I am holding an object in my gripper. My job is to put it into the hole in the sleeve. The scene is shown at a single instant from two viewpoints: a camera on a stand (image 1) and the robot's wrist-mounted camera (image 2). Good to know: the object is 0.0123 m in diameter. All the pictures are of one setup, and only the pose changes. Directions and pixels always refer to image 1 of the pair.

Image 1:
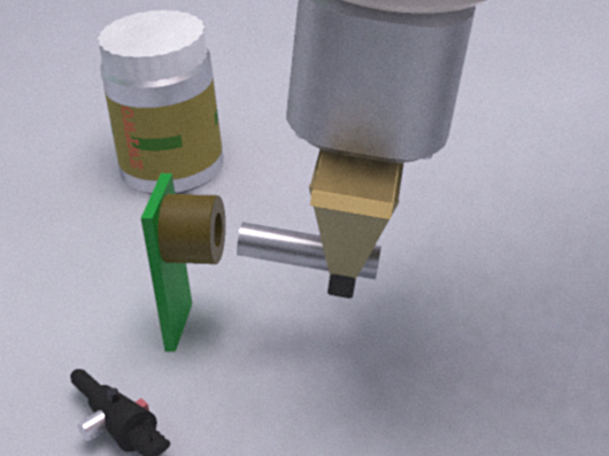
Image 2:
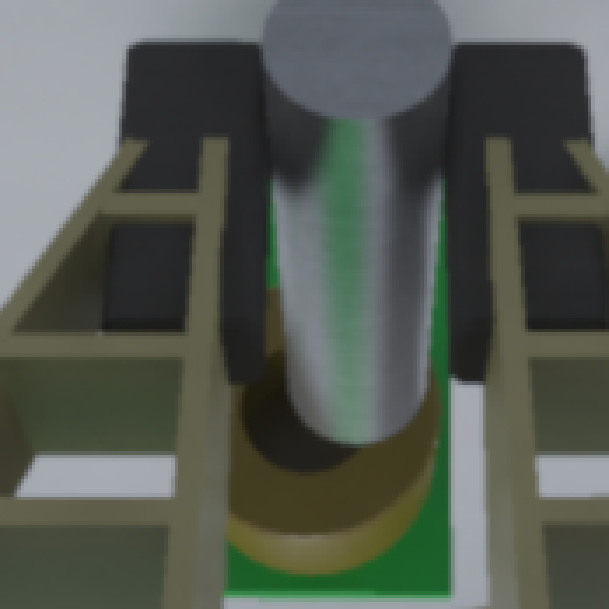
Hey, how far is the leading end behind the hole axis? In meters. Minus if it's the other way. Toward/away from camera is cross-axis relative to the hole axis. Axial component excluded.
-0.0038
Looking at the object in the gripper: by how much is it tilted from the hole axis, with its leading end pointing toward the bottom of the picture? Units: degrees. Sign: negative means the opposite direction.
-8
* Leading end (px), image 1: [240, 238]
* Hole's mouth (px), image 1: [218, 229]
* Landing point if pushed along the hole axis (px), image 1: [215, 237]

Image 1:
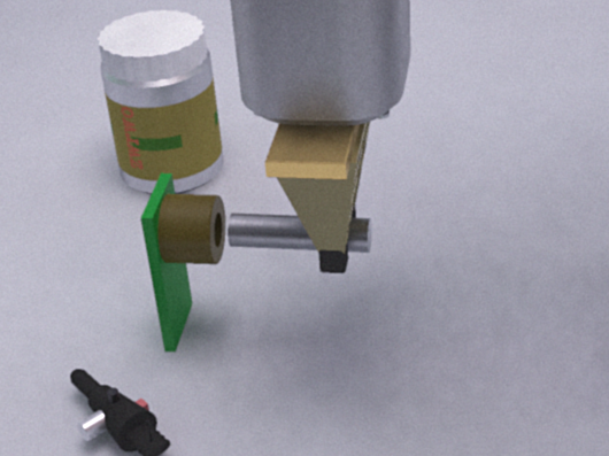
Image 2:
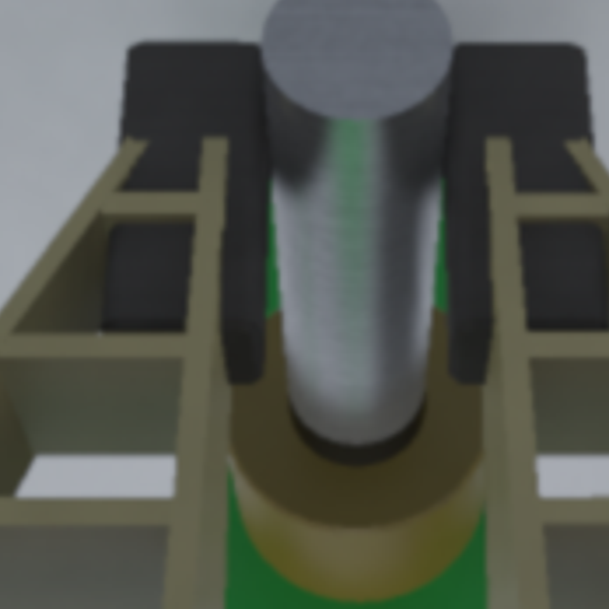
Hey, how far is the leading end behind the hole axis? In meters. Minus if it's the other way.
-0.0001
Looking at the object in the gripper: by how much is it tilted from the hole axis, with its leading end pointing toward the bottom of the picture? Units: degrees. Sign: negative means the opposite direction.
-1
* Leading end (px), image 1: [231, 229]
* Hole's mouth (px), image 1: [218, 229]
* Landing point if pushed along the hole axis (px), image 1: [218, 229]

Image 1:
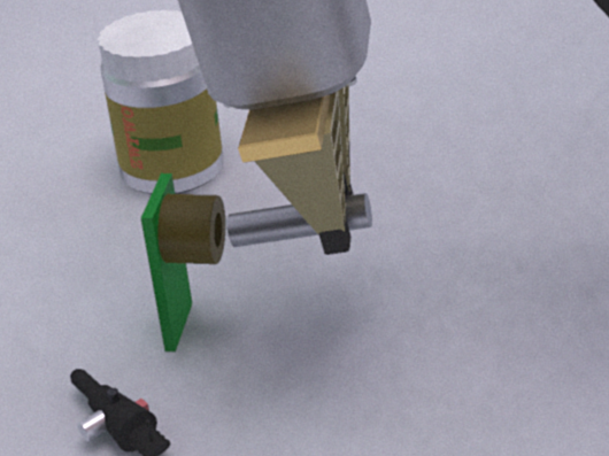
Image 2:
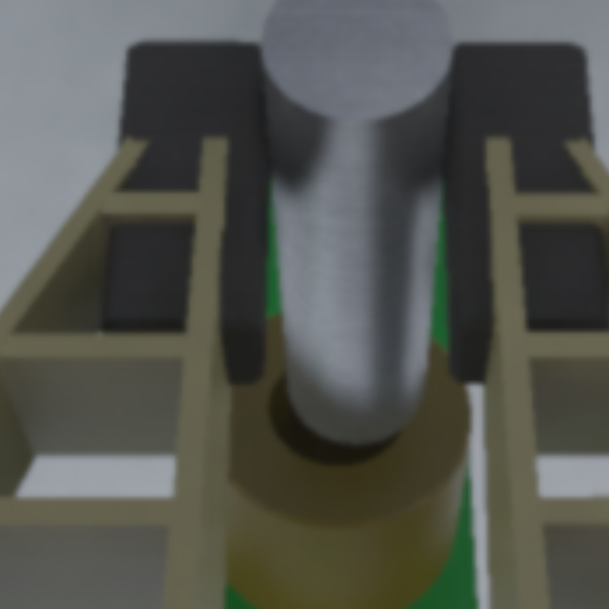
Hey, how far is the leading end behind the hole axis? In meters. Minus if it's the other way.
-0.0018
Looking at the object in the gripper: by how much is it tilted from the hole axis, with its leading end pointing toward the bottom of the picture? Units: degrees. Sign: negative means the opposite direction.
10
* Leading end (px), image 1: [232, 230]
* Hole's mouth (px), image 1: [218, 229]
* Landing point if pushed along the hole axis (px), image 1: [217, 230]

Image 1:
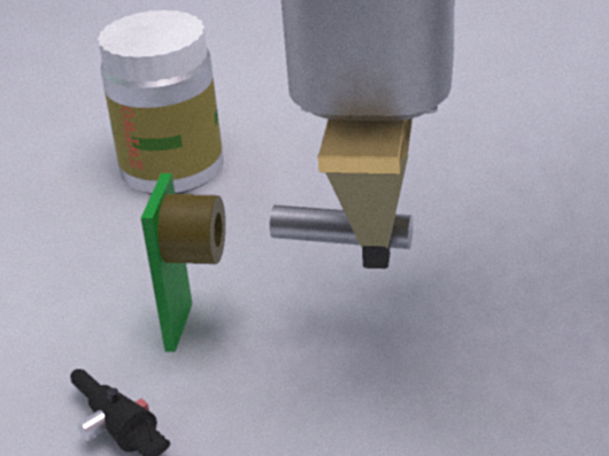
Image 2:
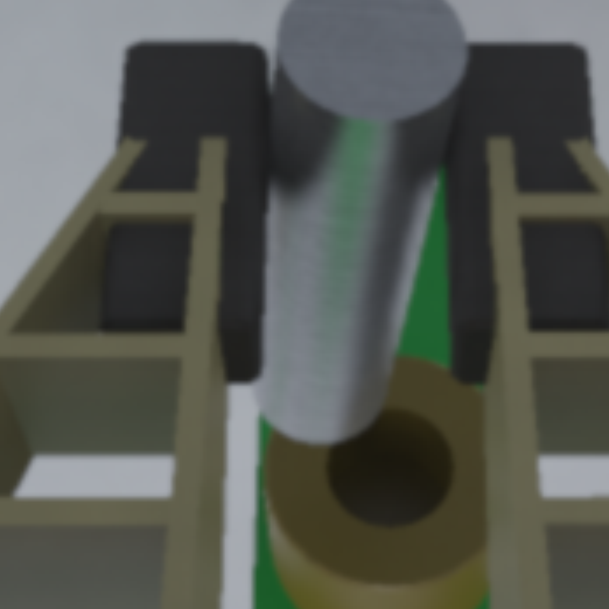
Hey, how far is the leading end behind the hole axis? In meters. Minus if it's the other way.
0.0056
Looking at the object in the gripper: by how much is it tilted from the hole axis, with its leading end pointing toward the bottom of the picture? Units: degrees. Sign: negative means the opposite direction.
-3
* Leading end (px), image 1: [273, 221]
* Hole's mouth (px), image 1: [218, 229]
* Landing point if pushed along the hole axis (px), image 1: [222, 219]

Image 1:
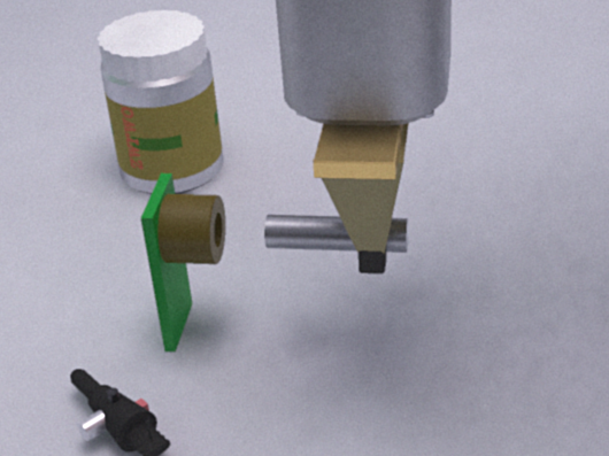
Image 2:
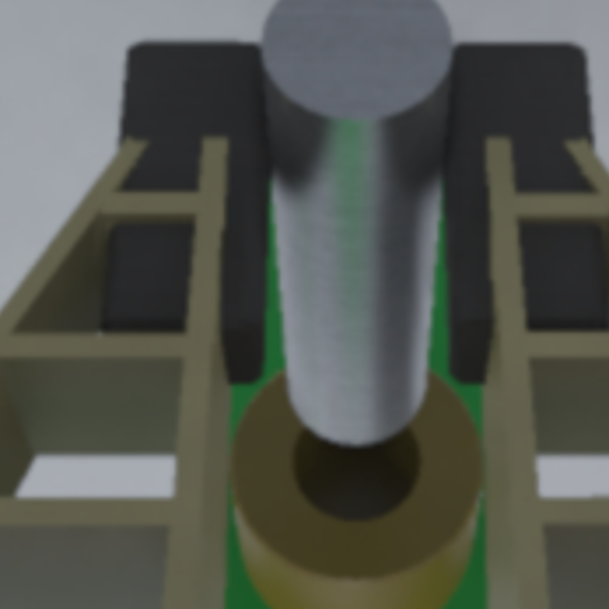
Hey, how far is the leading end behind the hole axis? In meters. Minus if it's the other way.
0.0000
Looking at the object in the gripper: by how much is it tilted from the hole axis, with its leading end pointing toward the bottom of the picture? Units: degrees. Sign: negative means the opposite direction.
0
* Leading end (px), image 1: [267, 231]
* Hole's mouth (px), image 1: [218, 229]
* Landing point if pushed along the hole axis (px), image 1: [218, 229]

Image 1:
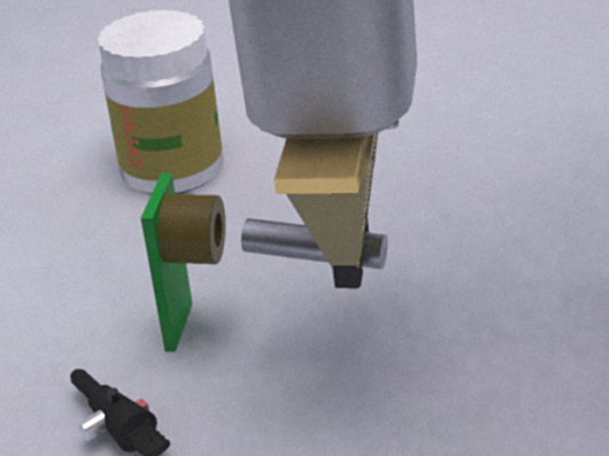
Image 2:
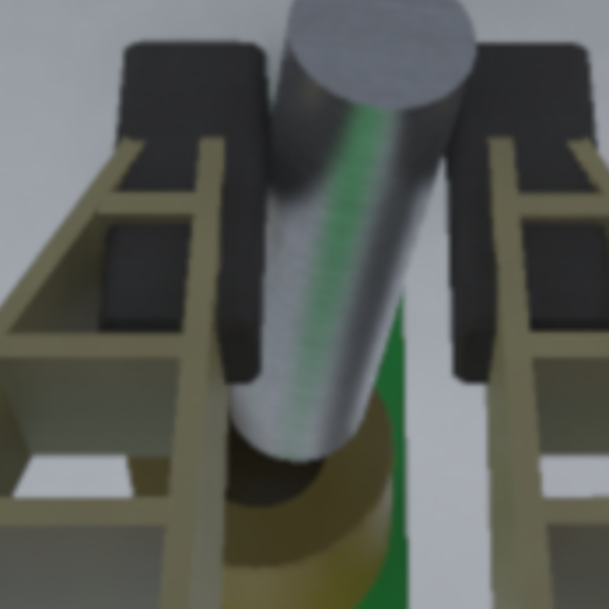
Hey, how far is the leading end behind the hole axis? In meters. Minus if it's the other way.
-0.0035
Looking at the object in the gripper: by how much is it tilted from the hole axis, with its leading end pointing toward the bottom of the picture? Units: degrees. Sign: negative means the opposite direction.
-5
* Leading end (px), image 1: [246, 235]
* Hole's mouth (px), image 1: [218, 229]
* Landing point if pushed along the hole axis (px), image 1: [215, 234]
